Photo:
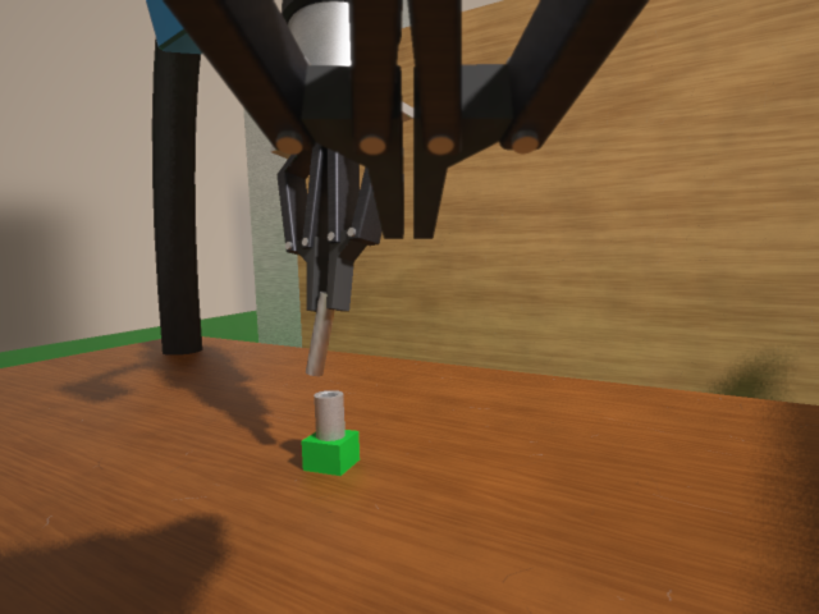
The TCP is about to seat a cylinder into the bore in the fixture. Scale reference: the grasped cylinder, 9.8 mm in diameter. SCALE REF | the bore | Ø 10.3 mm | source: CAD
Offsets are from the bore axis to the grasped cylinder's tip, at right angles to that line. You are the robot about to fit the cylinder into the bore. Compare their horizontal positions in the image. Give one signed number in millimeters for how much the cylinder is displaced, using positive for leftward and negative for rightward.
+7 mm

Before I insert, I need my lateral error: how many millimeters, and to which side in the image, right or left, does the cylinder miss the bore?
7 mm, left

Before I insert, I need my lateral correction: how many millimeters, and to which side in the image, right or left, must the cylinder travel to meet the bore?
7 mm, right

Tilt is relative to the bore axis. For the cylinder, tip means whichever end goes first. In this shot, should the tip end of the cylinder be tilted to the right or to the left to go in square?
It should be tilted to the right.

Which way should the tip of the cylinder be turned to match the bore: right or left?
Right
